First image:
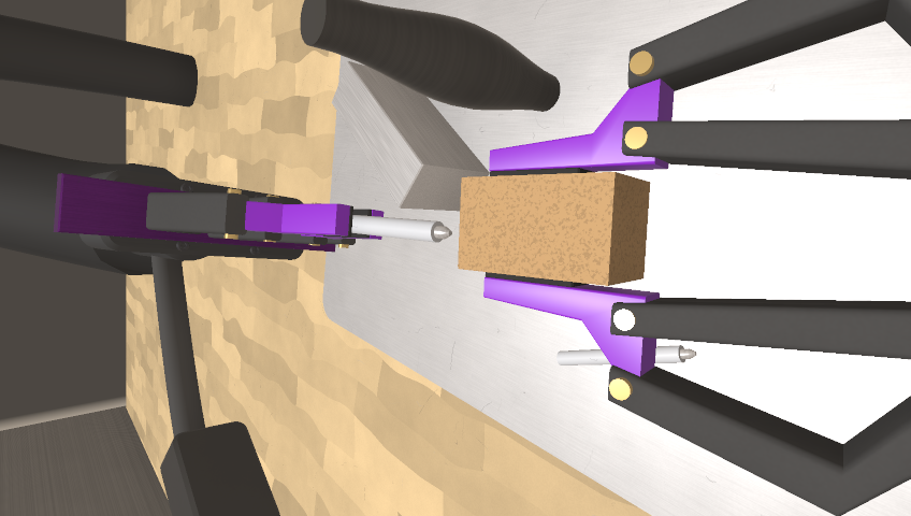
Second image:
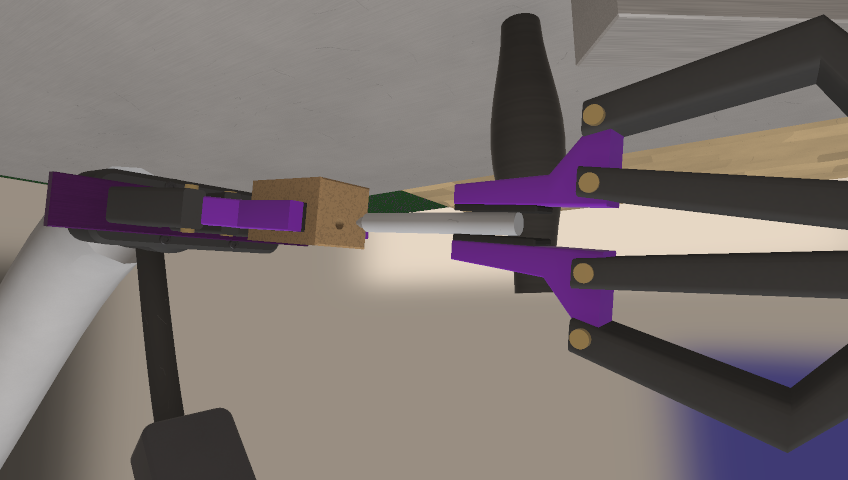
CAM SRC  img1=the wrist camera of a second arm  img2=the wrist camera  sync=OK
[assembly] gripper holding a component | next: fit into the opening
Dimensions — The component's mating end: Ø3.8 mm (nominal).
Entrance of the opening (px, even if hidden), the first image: (476, 232)
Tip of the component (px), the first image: (450, 233)
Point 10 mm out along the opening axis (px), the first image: (448, 230)
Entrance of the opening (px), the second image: (339, 224)
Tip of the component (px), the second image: (357, 222)
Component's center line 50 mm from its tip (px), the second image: (488, 223)
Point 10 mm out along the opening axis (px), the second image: (359, 224)
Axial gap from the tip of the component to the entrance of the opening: 9.8 mm
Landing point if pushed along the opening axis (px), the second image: (338, 221)
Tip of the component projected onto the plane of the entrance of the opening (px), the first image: (477, 234)
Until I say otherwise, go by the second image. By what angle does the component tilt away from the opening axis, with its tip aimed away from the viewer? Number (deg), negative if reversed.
-2
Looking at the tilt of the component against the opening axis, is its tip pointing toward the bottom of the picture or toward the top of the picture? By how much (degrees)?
Down, 1 deg
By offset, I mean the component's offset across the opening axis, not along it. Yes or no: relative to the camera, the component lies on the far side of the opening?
No
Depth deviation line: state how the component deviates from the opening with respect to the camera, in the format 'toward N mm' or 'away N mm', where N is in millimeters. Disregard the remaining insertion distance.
toward 0.7 mm
